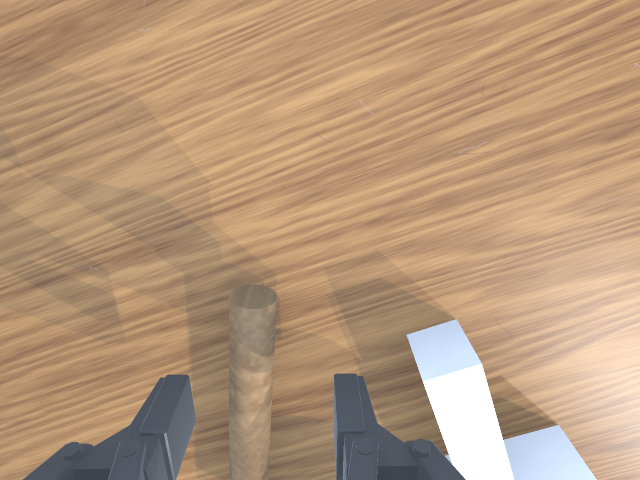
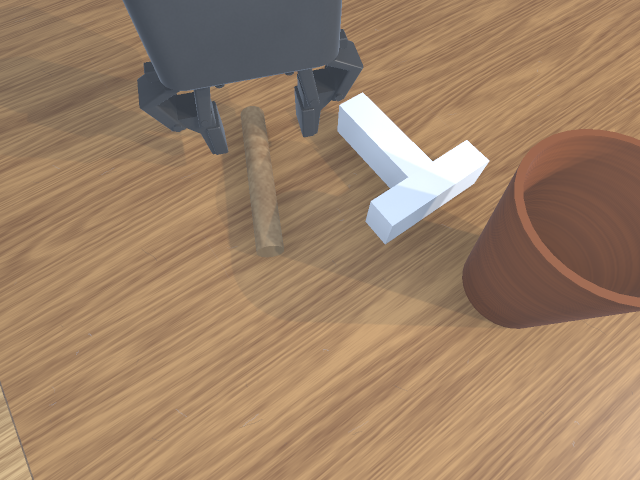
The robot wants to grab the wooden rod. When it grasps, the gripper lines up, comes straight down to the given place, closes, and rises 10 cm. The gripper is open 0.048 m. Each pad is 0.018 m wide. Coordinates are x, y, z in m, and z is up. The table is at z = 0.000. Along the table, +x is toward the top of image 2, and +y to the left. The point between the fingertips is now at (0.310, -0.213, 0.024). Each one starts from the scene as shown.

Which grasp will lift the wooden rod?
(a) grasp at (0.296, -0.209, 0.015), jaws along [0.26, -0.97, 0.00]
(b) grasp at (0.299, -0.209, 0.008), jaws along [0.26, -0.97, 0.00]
(b)

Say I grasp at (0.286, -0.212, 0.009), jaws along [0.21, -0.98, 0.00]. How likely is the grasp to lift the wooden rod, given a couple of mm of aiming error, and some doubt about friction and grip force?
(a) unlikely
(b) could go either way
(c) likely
c

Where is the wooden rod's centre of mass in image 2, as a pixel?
(260, 177)

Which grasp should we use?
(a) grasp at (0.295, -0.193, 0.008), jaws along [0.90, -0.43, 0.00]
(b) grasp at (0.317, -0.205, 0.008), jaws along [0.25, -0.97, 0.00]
(b)

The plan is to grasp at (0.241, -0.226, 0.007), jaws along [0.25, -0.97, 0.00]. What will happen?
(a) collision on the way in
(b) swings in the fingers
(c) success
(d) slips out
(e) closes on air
c

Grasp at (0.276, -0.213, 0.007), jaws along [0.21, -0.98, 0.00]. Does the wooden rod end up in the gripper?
Yes.

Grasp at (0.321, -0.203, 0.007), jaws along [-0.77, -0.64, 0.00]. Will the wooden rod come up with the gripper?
No

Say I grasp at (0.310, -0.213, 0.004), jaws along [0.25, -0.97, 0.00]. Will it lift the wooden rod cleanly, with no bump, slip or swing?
Yes
